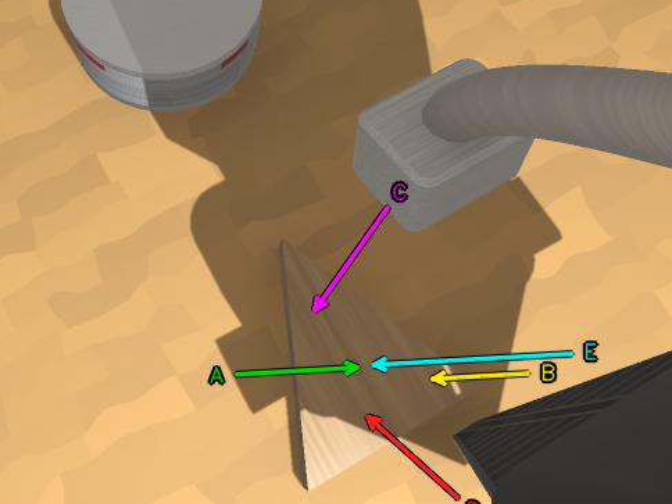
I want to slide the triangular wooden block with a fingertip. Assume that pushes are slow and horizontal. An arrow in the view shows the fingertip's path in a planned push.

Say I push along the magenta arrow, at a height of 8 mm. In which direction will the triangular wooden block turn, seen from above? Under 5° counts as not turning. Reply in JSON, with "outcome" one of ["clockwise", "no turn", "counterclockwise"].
{"outcome": "counterclockwise"}
